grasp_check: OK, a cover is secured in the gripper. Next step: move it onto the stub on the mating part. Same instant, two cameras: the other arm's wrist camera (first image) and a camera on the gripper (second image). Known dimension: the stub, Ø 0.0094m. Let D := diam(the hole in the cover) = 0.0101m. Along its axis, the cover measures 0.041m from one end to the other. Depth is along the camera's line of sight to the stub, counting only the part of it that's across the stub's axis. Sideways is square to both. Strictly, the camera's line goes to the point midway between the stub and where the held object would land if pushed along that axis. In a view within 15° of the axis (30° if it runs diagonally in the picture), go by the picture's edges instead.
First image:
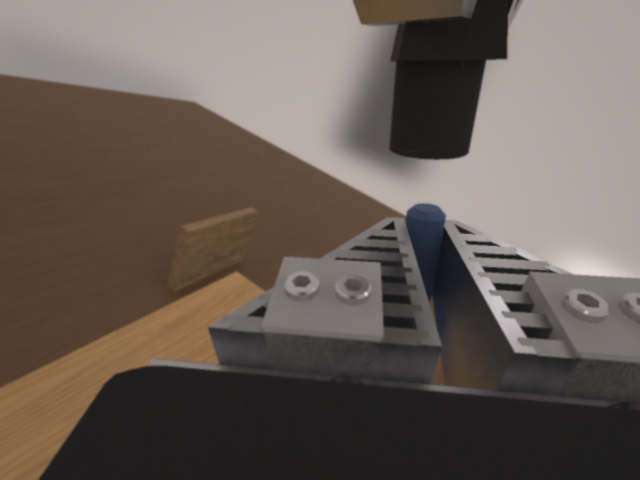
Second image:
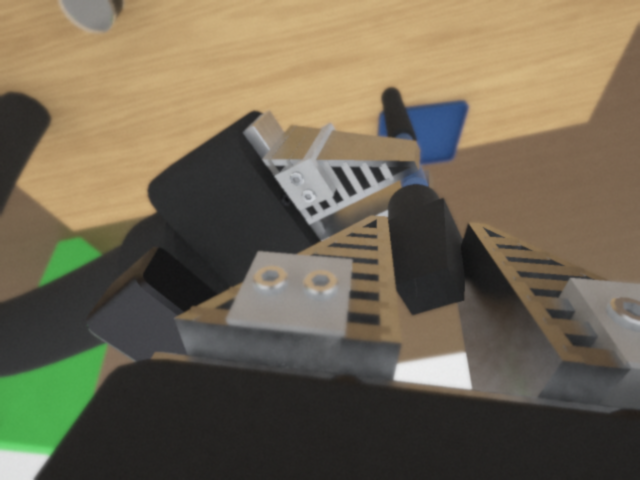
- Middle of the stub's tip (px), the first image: (427, 207)
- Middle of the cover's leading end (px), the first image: (427, 150)
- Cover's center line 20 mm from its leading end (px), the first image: (441, 46)
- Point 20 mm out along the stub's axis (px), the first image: (440, 120)
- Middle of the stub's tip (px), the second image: (415, 191)
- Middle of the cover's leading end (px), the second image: (413, 207)
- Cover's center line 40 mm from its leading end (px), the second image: (428, 291)
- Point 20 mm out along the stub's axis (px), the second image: (423, 219)
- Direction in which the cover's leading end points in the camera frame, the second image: [0.13, -0.58, 0.80]
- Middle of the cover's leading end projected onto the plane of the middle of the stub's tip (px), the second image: (409, 188)
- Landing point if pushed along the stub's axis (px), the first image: (419, 209)
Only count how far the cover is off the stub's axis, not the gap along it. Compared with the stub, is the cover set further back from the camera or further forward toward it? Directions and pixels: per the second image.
Further forward
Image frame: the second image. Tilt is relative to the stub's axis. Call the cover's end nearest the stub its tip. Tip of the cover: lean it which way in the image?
Left
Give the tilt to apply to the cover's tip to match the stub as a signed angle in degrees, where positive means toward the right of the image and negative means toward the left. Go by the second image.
-1.6°
